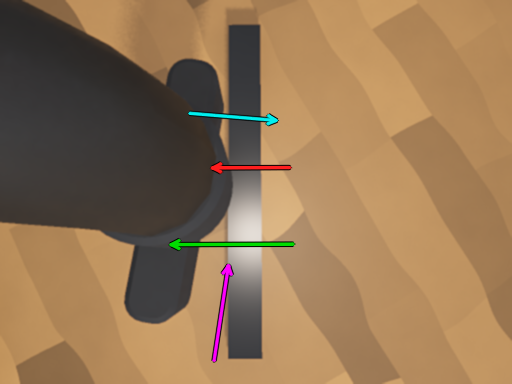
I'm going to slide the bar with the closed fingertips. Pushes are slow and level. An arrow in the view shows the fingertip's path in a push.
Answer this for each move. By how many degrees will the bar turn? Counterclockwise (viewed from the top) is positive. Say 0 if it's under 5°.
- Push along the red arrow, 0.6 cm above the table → 18
